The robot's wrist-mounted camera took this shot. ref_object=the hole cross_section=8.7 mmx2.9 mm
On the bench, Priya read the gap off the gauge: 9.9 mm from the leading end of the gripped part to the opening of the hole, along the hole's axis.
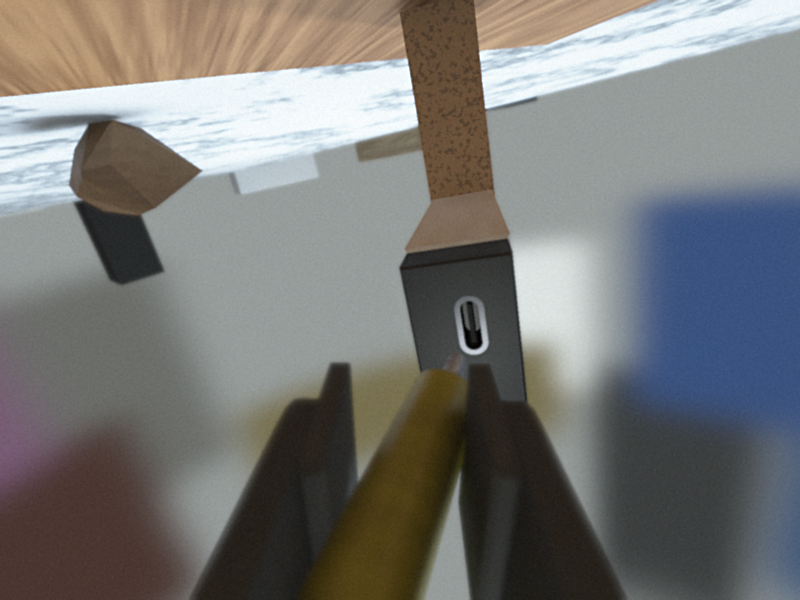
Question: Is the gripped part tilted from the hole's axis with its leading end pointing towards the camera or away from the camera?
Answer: towards
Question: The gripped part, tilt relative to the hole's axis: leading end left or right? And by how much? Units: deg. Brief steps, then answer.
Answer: Leading end at x=455, y=377
20 mm back along its center line: x=409, y=490
If it were straight, that would be at x=448, y=492
The difference has a component of 39.1 px left
At about 10.42 px/mm, that's 39.1 / 10.42 = 3.8 mm
Its rear end leans asin(3.8 / 20) = 11° that way, so its leading end points right
=> right, 11 degrees
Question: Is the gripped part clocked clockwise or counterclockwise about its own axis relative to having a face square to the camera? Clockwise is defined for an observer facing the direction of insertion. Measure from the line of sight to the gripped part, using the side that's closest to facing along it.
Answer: counterclockwise
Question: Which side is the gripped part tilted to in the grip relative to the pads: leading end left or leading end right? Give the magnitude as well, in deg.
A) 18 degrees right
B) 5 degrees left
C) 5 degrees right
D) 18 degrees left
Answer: A
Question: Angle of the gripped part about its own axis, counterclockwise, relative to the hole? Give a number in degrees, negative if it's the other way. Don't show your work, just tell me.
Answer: -15
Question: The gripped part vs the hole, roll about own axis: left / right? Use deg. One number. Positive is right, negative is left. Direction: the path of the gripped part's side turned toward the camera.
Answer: 15
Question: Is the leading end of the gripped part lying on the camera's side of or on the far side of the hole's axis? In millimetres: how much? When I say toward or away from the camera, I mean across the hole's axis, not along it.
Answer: far side, 3.3 mm
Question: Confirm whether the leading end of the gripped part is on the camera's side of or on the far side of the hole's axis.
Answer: far side
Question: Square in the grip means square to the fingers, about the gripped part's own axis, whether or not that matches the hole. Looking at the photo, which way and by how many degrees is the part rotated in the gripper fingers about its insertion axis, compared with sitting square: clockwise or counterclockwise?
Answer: clockwise, 3°
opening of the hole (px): x=471, y=325
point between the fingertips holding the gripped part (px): x=409, y=436
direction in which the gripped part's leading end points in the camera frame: [0.34, -0.39, 0.86]
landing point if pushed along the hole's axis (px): x=457, y=343
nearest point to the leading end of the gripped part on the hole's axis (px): x=471, y=357
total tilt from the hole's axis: 11 degrees
